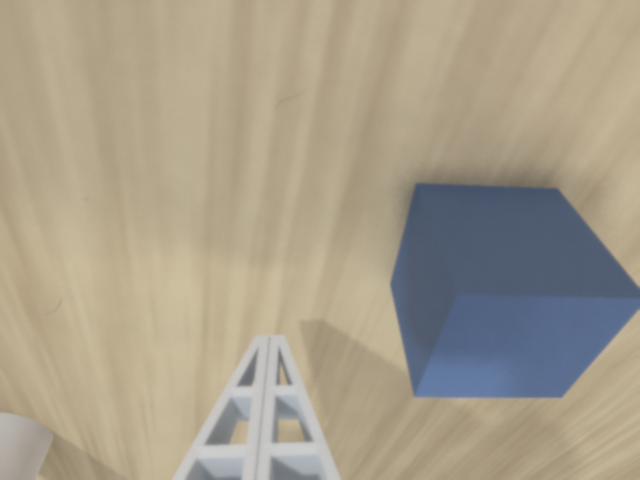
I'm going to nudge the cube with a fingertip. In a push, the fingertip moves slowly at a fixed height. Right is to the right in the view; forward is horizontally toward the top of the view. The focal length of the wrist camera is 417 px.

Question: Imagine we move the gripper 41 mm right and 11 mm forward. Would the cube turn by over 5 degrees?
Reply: No.
